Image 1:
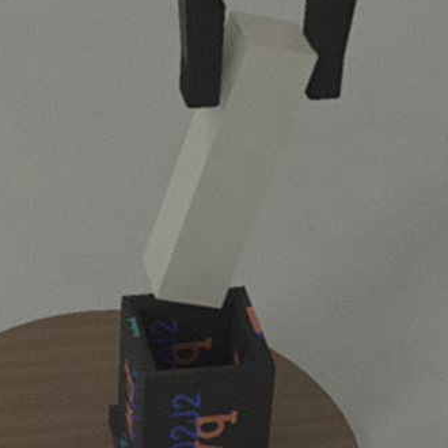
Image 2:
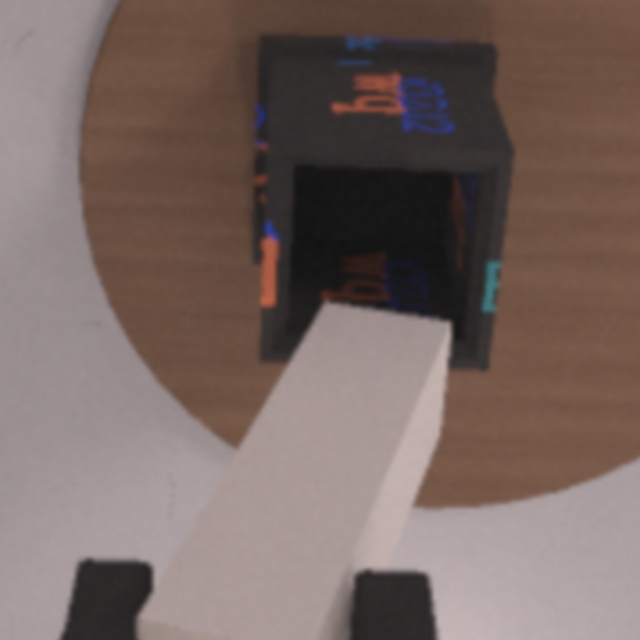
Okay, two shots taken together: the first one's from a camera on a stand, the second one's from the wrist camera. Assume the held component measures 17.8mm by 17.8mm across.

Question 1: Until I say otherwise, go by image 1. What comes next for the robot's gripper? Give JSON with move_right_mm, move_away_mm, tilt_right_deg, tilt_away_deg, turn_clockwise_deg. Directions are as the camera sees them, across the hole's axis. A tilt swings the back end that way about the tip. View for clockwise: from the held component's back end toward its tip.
{"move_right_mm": 4.6, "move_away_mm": -14.1, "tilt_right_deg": -15, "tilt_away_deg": -5, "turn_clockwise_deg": 0}
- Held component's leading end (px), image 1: [181, 283]
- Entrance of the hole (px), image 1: [196, 329]
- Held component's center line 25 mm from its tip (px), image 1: [210, 203]
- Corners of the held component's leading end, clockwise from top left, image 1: [142, 259], [205, 268], [220, 308], [155, 298]
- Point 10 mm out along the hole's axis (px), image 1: [198, 298]
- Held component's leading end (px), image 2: [383, 368]
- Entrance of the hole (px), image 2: [382, 260]
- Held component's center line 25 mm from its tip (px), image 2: [340, 458]
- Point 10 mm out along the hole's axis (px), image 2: [385, 291]
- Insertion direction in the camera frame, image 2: [0.01, -0.50, 0.87]
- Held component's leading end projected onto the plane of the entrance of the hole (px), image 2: [382, 356]
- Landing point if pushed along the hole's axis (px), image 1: [180, 294]
